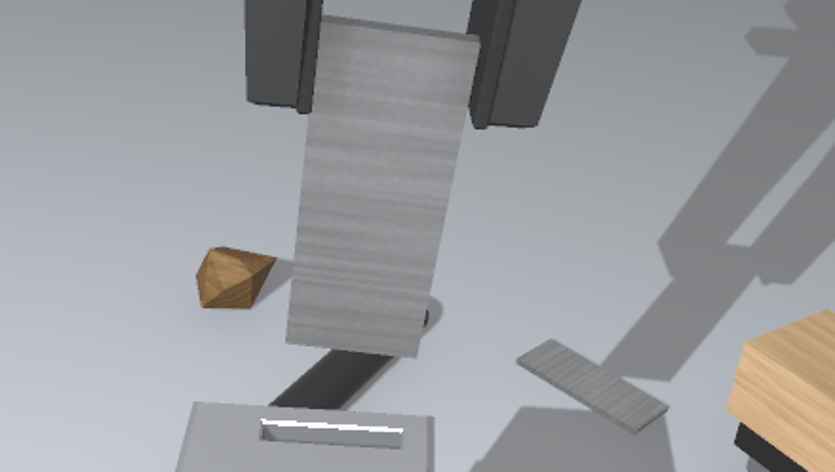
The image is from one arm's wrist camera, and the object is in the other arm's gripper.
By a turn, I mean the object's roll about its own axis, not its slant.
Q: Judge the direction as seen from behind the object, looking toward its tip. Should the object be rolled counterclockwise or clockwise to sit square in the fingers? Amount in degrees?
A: Counterclockwise, 5°

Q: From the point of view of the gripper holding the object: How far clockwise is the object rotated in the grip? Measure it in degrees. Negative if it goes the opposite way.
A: 5

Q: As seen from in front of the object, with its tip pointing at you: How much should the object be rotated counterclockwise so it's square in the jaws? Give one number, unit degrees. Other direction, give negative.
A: -5
